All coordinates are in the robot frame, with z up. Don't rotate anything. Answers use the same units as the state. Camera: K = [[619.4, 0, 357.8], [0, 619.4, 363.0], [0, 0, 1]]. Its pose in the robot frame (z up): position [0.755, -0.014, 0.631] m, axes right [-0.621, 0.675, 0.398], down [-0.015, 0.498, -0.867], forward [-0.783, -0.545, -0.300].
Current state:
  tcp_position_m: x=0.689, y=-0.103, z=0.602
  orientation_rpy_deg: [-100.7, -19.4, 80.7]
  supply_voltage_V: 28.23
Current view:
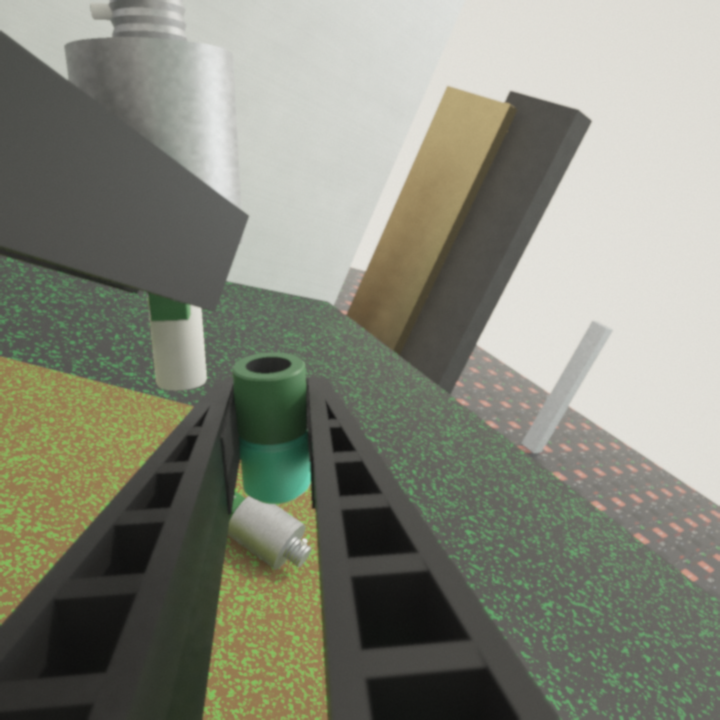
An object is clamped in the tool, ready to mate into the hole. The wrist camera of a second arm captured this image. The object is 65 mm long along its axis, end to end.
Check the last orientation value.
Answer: [-100.7, -19.4, 80.7]
